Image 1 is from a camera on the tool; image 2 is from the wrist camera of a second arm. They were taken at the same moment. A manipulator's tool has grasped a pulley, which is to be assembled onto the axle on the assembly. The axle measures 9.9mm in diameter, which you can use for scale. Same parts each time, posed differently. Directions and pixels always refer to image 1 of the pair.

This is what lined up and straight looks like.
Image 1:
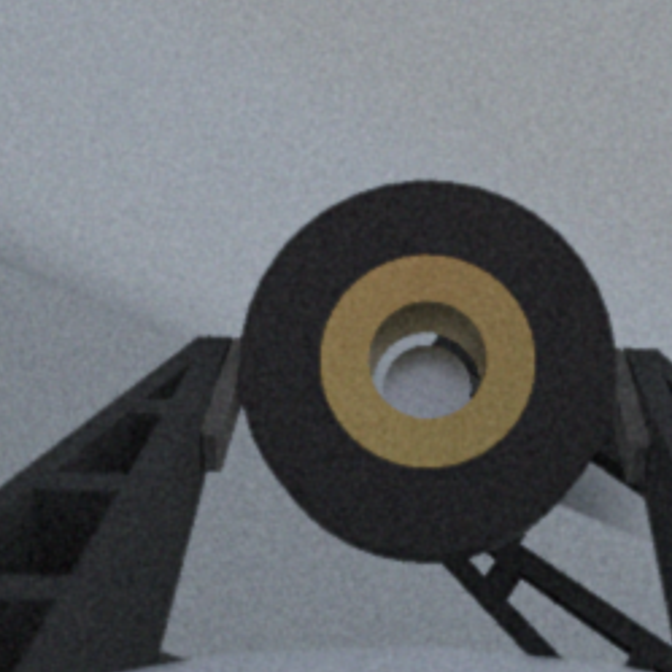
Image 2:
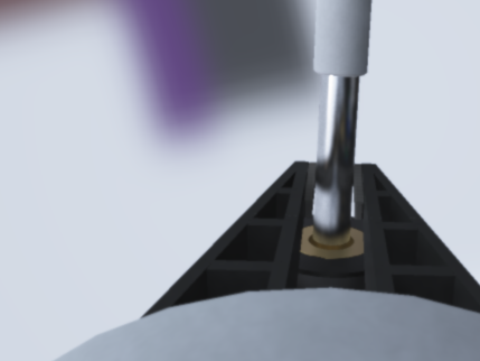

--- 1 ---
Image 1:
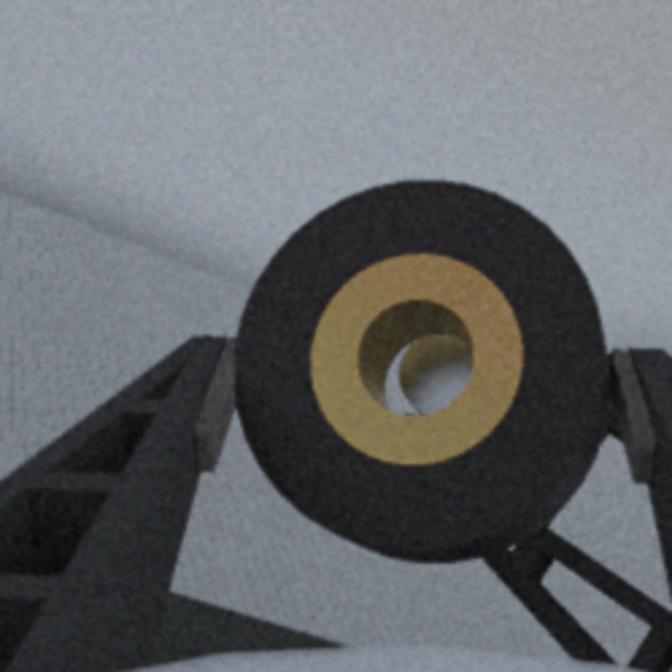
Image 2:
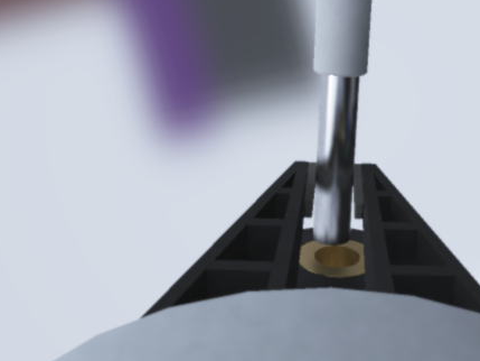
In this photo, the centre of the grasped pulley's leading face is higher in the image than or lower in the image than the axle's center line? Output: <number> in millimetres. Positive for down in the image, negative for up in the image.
2.4
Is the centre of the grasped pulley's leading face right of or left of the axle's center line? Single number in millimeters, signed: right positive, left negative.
0.4
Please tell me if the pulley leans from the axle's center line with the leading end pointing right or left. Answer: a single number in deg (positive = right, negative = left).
1
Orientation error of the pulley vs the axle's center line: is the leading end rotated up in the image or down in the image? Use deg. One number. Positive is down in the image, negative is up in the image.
1
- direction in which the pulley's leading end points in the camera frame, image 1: [0.16, 0.34, 0.93]

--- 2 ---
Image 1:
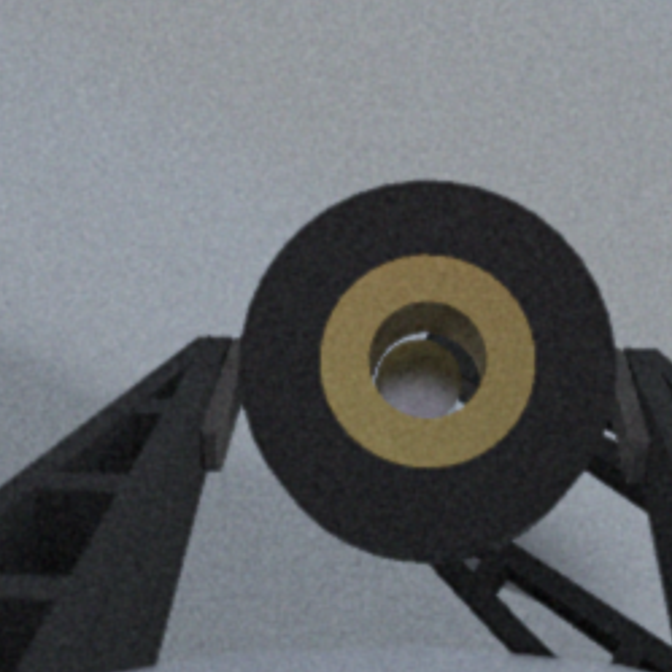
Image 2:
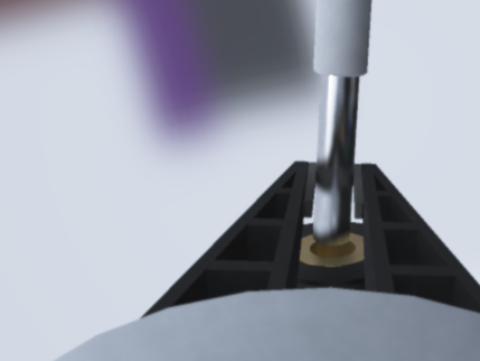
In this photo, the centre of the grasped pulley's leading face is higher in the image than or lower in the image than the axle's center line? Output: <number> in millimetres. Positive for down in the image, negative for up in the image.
1.2
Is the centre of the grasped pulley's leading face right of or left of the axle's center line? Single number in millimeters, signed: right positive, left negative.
0.9
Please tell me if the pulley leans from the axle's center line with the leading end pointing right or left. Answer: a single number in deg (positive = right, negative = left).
2
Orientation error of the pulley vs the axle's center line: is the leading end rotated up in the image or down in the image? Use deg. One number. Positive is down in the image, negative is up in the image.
-3
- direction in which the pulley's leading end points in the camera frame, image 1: [-0.01, 0.33, 0.95]

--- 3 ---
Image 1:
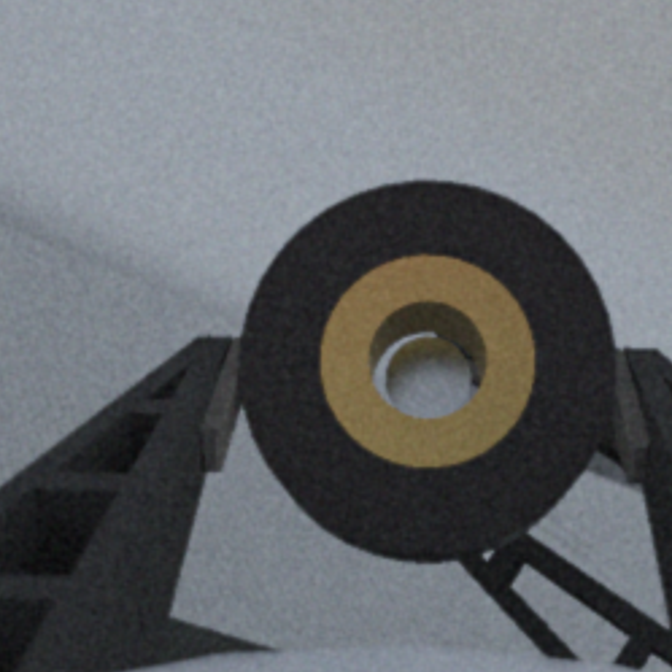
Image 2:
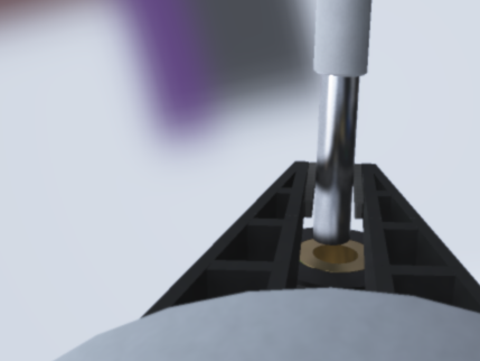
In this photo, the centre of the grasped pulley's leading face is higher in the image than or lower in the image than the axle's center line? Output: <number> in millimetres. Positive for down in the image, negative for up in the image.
1.6
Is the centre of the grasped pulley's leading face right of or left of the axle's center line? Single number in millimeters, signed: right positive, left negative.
0.0
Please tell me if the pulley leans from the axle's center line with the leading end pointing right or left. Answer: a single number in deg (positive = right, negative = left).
-2
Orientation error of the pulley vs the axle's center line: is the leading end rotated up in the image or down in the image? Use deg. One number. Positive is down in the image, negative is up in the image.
1
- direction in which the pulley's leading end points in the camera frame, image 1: [-0.01, 0.33, 0.95]

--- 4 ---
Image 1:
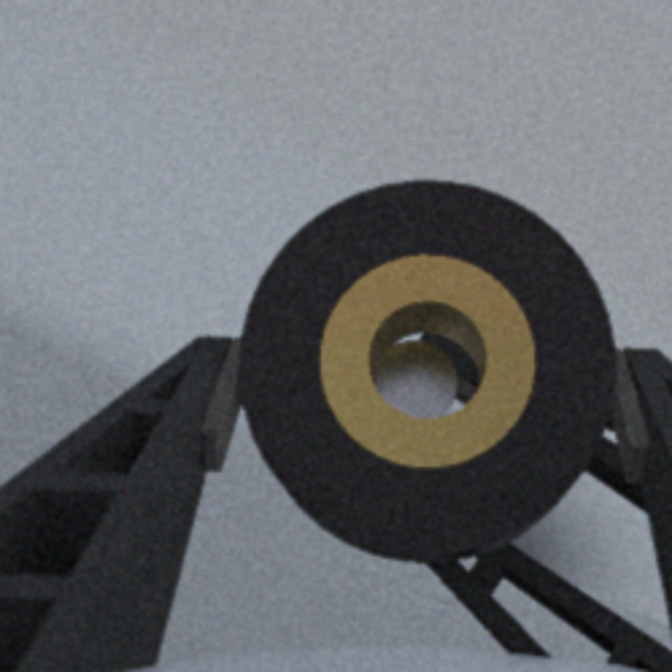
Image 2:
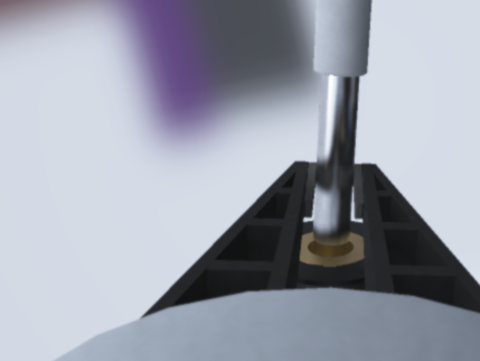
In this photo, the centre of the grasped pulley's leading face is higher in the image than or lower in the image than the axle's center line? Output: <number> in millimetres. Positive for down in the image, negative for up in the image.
0.9
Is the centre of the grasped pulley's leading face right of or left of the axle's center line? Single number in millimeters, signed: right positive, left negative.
1.4
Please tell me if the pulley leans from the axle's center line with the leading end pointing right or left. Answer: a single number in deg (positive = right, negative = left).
2
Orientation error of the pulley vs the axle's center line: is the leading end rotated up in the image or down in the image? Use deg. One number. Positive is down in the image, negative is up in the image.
-2
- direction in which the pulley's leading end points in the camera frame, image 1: [-0.01, 0.33, 0.95]

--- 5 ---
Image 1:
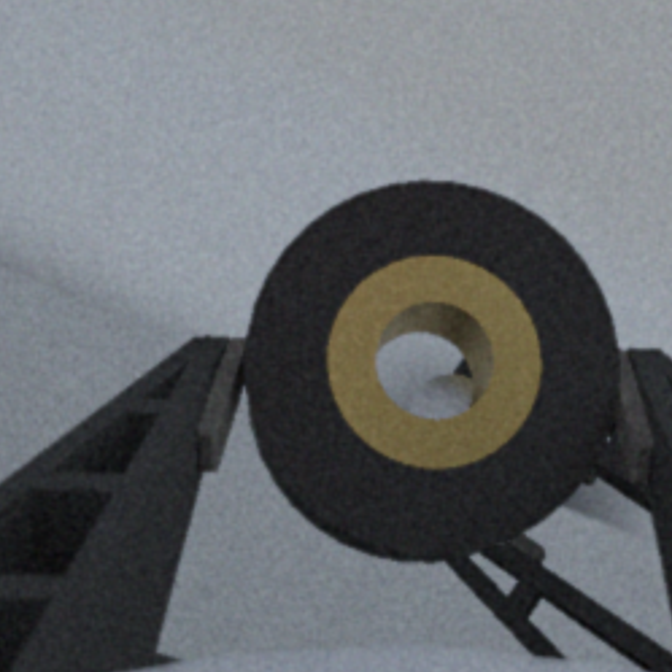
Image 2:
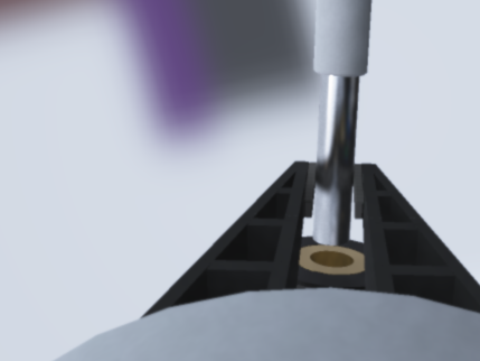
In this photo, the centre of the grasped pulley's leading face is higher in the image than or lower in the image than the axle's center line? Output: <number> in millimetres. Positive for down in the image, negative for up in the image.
-2.0
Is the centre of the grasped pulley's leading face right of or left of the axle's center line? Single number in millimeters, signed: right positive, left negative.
-3.8
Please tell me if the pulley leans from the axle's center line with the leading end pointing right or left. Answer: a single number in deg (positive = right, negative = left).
-6
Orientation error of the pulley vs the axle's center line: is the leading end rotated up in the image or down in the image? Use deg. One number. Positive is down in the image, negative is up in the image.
0
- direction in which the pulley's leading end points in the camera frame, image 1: [-0.11, 0.32, 0.94]
